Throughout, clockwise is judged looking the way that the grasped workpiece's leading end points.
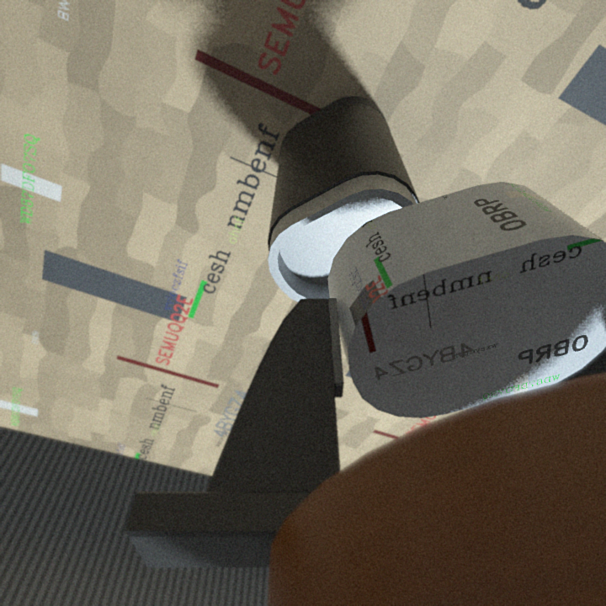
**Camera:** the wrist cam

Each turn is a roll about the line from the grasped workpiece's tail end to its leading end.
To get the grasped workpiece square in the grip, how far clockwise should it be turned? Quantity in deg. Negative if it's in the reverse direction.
16
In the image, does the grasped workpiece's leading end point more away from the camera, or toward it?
away
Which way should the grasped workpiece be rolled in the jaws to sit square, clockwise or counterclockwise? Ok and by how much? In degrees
16° clockwise
